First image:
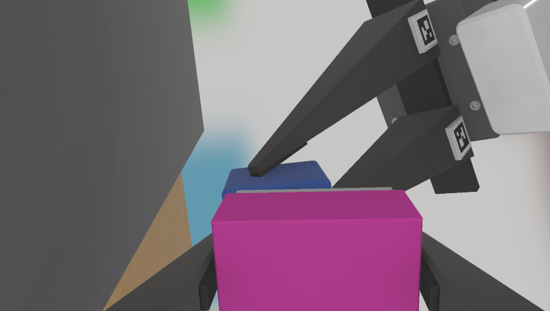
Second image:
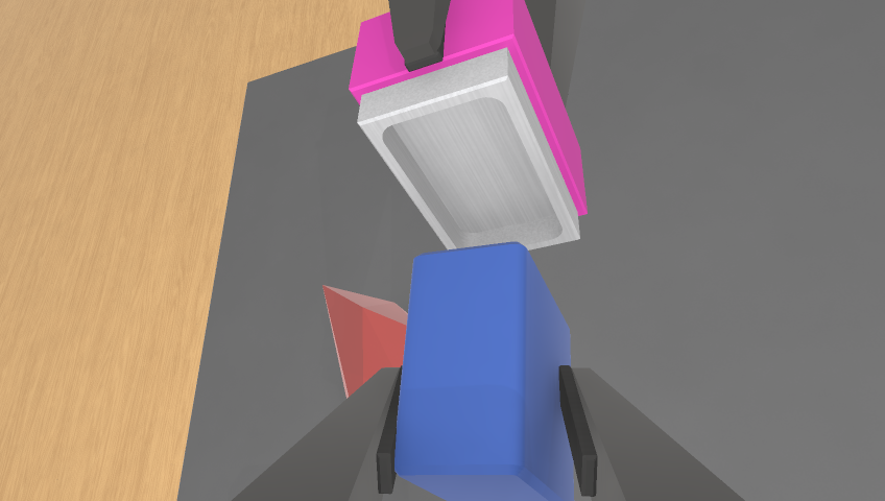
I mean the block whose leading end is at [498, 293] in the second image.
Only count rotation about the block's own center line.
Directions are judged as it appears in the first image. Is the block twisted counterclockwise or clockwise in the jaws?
clockwise
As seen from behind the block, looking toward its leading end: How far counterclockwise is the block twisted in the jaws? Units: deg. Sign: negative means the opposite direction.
18
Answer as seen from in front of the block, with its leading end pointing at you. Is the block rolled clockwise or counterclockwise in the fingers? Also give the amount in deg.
clockwise, 18 deg
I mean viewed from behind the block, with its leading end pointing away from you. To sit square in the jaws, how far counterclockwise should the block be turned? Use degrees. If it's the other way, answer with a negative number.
-18
